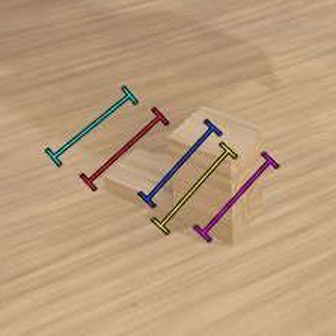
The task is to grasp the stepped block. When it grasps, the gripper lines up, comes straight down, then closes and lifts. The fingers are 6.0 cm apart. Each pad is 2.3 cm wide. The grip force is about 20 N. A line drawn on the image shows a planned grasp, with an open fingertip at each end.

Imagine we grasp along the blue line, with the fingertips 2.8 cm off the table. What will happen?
It's held firmly, and lifts cleanly.
